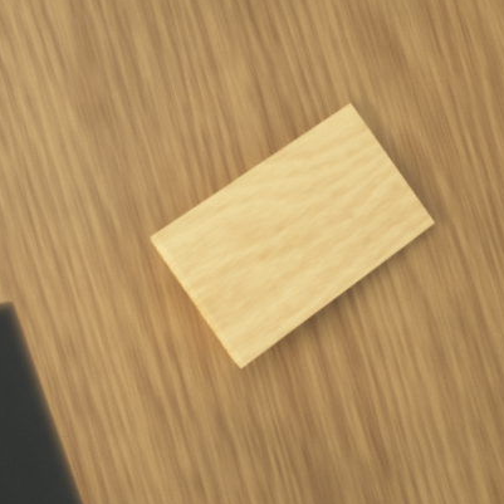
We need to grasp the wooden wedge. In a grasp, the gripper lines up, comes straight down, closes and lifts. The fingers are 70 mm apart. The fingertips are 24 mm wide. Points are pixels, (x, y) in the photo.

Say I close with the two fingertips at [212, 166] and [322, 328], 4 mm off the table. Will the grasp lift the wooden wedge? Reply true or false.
true
